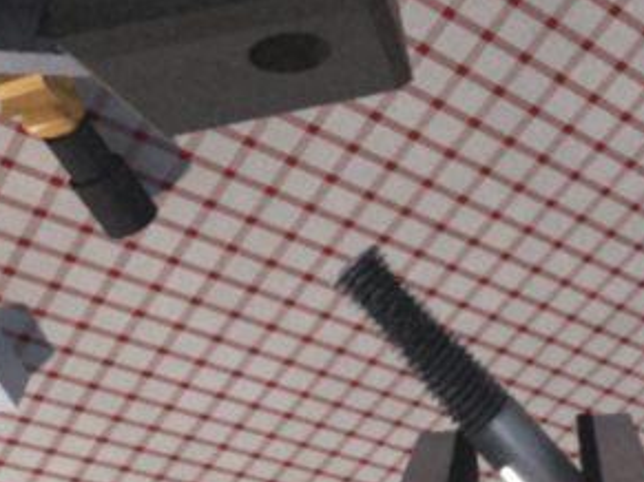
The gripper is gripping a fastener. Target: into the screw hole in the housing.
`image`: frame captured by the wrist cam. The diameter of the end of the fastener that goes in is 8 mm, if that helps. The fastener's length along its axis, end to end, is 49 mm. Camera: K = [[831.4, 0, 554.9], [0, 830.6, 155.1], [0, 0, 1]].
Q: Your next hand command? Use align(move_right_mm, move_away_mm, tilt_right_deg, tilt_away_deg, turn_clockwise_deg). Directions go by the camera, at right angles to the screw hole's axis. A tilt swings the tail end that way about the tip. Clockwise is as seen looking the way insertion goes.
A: align(-3.4, -21.7, -32, -10, 0)
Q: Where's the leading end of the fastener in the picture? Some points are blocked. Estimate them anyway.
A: [352, 263]
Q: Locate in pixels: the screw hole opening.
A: [290, 53]
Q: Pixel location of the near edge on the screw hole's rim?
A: [286, 32]
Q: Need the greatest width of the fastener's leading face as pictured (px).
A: 63
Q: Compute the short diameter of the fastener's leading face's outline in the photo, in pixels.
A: 5
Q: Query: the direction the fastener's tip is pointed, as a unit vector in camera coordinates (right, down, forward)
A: [-0.67, -0.74, 0.01]
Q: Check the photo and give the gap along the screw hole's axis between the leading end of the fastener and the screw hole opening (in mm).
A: 18.3
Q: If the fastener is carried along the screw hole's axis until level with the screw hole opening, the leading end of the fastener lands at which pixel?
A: [331, 131]
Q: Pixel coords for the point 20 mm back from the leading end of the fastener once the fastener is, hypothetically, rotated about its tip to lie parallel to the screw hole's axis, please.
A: [377, 425]
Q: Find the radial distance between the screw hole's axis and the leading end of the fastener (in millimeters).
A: 22.0
